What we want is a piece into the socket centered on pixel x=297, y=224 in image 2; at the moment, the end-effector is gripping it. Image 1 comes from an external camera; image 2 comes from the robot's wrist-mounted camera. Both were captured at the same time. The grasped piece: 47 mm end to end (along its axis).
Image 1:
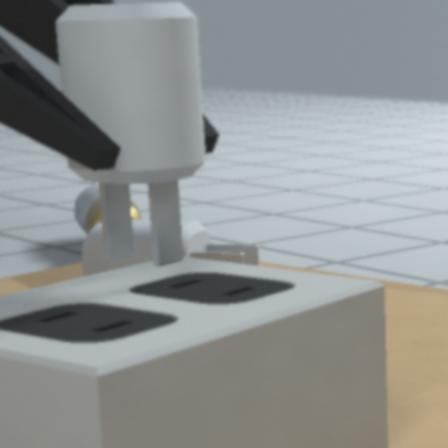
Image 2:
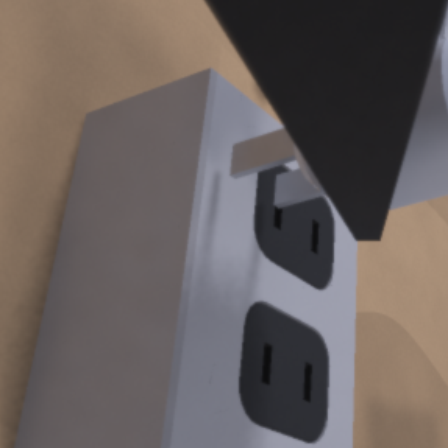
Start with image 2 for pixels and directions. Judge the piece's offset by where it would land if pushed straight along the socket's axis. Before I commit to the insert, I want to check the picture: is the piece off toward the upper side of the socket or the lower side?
It's off toward the upper side in the picture.

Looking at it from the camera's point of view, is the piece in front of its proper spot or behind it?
front

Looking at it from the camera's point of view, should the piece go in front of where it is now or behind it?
behind

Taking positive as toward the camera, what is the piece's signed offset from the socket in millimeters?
+14.3 mm
